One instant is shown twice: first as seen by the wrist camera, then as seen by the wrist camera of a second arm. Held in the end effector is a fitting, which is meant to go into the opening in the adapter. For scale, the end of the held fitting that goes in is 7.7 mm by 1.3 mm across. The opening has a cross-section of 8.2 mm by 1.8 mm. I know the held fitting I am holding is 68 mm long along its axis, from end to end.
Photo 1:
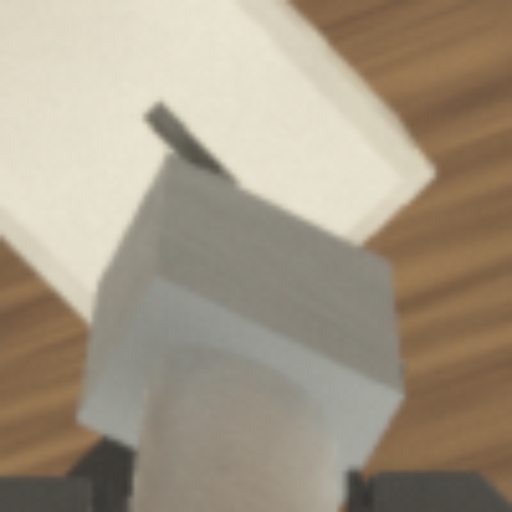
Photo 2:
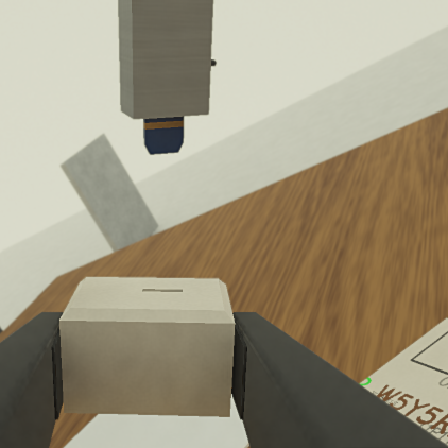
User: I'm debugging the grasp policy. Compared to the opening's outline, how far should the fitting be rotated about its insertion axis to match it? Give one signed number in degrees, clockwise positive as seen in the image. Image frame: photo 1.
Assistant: 19.9°

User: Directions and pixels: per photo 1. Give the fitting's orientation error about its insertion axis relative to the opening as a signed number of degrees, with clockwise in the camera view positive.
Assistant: -19.9°

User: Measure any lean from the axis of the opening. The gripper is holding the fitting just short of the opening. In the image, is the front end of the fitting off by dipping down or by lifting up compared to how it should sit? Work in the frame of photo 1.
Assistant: up

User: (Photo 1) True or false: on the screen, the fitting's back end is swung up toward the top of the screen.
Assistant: False

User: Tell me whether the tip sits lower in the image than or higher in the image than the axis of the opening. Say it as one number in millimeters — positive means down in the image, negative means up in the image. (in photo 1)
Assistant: -1.1

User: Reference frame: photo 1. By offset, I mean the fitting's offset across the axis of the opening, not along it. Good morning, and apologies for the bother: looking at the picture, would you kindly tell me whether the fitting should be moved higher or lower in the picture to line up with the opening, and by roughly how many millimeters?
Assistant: Lower, by 1.1 mm

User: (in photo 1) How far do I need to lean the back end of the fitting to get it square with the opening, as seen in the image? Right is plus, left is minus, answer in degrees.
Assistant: 5.7°

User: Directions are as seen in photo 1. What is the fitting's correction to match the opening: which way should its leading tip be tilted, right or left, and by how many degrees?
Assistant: Left, 5.7 degrees
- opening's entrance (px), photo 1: (191, 151)
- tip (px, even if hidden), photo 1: (244, 229)
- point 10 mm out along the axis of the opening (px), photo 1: (202, 183)
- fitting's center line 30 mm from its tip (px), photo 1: (239, 424)
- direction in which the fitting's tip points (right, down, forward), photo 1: [0.02, -0.40, 0.91]
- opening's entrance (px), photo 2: (162, 290)
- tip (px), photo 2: (163, 153)
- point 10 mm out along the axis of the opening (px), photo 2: (162, 242)
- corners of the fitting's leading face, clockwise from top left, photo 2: (148, 153), (176, 151), (178, 152), (150, 155)
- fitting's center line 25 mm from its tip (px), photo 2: (164, 9)
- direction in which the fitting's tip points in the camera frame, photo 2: [0.01, 0.89, 0.46]
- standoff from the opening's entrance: 27.3 mm
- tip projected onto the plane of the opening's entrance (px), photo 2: (162, 288)
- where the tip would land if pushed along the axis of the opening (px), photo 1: (207, 135)

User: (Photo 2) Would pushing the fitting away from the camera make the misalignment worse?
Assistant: Yes

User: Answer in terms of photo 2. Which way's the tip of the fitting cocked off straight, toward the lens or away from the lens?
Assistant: Away

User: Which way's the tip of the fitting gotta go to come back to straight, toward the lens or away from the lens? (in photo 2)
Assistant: Toward
